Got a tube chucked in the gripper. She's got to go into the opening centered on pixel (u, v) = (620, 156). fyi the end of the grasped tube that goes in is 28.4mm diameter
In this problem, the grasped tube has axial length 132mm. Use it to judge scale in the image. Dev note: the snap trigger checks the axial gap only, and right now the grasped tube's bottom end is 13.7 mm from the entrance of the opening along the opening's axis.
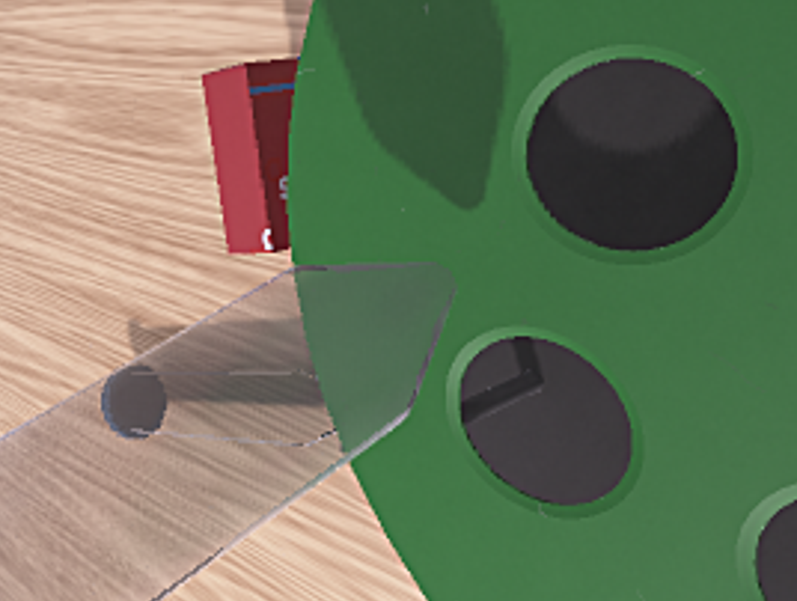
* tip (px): [437, 281]
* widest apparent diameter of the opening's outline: 212 px
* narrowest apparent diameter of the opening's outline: 193 px
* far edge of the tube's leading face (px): [421, 285]
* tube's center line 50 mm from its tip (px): [221, 423]
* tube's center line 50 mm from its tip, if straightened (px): [222, 352]
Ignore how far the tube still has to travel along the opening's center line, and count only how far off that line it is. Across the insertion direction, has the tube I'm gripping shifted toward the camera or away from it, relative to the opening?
It has shifted away from the camera.
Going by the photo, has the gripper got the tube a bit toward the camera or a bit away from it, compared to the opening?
A bit away from the camera, 27.1 mm.
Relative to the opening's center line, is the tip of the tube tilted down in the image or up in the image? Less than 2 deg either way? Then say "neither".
up
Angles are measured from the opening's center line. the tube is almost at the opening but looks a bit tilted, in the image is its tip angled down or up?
its tip is angled up.
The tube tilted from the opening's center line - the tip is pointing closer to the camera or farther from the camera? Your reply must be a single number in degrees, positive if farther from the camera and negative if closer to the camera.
-8
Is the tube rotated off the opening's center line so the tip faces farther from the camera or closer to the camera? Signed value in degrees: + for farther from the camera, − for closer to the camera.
-8
